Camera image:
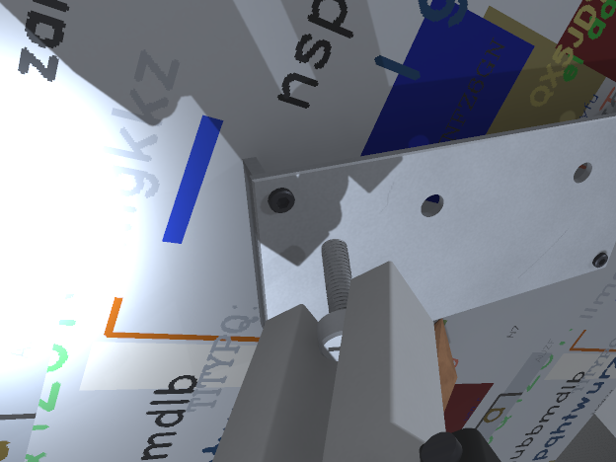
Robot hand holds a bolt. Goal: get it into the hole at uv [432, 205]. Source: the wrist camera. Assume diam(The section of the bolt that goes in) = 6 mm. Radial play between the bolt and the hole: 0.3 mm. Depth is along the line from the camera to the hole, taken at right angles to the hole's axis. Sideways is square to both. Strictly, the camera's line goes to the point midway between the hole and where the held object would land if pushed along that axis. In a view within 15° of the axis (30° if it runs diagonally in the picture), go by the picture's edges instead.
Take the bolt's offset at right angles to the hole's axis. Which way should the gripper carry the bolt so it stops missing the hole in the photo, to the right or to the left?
It should carry it to the right.
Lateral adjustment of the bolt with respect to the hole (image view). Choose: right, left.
Right
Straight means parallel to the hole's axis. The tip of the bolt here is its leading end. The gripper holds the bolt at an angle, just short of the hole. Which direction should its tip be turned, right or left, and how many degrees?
Left, 19 degrees
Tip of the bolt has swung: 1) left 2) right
2
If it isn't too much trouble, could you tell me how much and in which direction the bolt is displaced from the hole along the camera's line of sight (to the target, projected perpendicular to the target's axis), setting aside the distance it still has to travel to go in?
14.8 mm toward the camera
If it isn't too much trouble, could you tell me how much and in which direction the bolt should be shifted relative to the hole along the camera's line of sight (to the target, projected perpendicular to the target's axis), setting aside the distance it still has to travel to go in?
14.8 mm away from the camera
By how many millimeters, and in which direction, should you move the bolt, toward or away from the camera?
14.8 mm away from the camera
